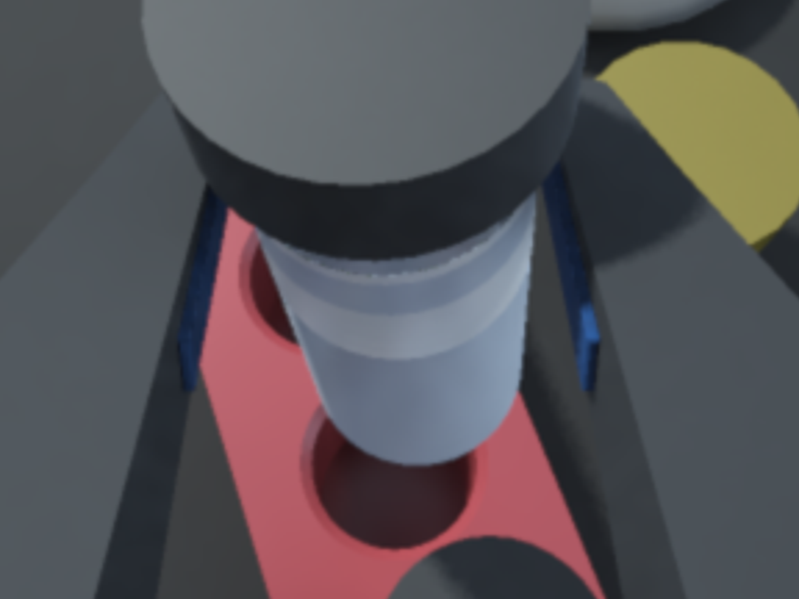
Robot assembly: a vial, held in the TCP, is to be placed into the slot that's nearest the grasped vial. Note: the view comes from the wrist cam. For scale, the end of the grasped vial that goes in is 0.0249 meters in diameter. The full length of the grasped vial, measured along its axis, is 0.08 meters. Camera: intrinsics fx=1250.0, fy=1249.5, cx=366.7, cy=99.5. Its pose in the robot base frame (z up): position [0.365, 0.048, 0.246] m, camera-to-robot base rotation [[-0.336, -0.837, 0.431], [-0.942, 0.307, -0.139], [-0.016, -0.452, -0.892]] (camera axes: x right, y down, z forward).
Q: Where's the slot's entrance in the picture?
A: [394, 460]
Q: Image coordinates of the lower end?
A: [417, 363]
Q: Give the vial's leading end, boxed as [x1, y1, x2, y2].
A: [326, 277, 510, 456]
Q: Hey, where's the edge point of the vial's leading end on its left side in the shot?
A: [325, 365]
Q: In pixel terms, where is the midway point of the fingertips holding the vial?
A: [386, 96]
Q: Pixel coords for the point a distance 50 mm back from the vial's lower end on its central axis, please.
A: [391, 180]
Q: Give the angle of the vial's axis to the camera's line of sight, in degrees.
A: 18 deg
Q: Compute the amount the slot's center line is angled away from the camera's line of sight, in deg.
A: 11 deg
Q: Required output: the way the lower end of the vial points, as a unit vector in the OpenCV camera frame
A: [0.08, 0.50, 0.86]
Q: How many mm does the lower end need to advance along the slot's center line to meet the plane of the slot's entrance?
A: Can't tell exactly from nearly end-on: probably 44 to 66 mm. A look from the side would settle it.
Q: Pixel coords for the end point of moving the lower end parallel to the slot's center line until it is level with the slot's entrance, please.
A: [410, 459]
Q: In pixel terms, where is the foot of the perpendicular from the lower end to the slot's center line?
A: [395, 364]
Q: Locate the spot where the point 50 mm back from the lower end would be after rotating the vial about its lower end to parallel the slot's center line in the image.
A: [428, 208]
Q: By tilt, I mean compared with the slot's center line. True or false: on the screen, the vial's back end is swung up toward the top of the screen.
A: True
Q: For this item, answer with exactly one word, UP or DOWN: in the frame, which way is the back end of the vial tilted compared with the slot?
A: UP
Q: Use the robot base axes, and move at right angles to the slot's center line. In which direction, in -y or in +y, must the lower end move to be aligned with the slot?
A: +y
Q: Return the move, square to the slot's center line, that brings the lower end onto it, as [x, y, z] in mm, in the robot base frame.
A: [0.7, 2.5, 0.0]
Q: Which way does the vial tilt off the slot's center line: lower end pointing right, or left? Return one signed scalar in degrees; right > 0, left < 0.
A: 4
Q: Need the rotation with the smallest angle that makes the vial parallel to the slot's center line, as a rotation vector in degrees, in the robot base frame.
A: [2, -4, 0]
